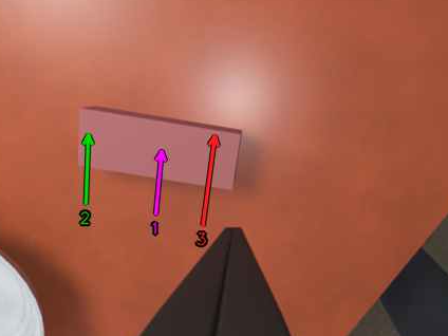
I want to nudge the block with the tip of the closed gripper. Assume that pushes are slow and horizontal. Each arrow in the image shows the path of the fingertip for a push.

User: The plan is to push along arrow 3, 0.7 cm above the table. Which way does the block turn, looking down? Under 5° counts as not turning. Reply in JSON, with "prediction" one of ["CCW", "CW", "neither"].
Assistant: {"prediction": "CCW"}
